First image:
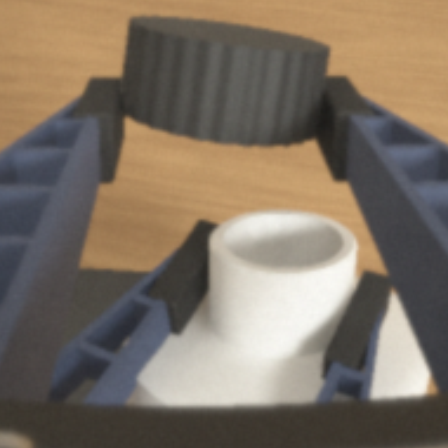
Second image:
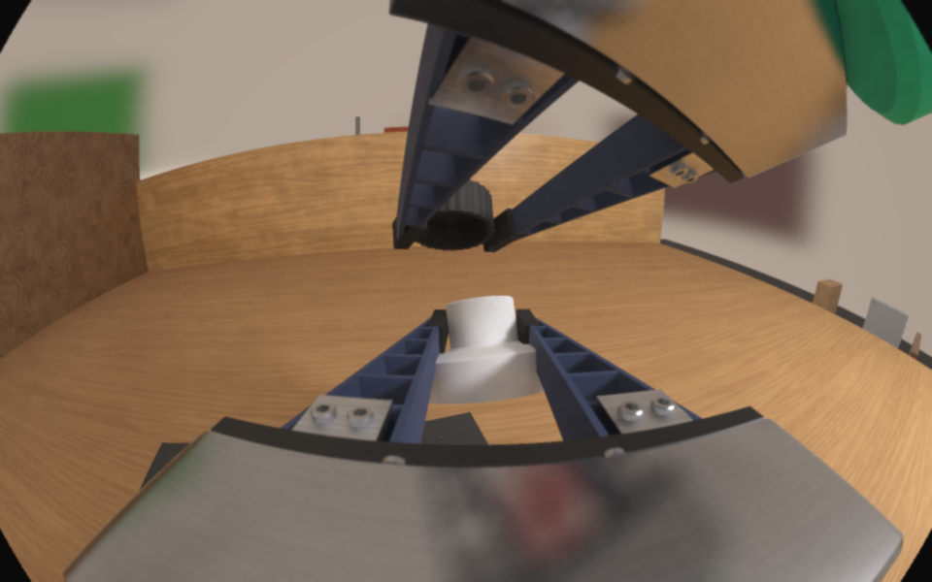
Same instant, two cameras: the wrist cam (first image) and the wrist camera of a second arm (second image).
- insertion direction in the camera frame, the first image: [0.00, 0.98, 0.19]
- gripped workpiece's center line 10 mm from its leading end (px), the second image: (451, 213)
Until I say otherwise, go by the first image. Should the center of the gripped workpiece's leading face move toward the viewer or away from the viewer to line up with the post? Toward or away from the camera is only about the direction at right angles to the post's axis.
away
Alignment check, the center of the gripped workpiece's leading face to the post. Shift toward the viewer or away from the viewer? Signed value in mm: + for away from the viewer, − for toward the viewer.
9.5
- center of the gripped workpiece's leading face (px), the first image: (217, 118)
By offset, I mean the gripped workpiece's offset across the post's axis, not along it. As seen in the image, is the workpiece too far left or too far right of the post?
Too far left
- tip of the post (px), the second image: (479, 302)
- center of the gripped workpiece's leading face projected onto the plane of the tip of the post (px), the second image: (459, 299)
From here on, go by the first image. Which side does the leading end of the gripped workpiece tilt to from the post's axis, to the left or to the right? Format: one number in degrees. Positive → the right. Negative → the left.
-8
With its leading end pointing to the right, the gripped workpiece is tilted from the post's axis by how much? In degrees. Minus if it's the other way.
-8
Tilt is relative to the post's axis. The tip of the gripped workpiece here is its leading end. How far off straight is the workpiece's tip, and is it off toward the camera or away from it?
6°, toward the camera
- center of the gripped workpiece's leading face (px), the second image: (451, 232)
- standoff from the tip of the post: 29.1 mm
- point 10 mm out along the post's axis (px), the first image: (285, 195)
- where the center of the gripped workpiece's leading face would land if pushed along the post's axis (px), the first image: (216, 259)
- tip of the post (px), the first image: (283, 239)
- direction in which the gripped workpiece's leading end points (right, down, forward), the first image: [-0.14, 0.99, 0.10]
